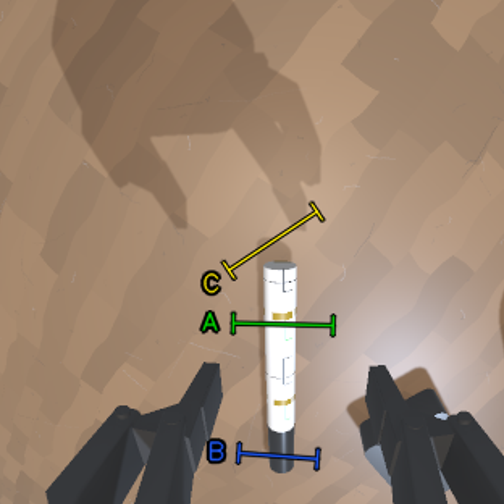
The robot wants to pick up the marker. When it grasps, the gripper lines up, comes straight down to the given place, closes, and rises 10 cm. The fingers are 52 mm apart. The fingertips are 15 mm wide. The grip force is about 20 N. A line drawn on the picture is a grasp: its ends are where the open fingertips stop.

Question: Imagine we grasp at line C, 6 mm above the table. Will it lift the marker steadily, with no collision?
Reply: No
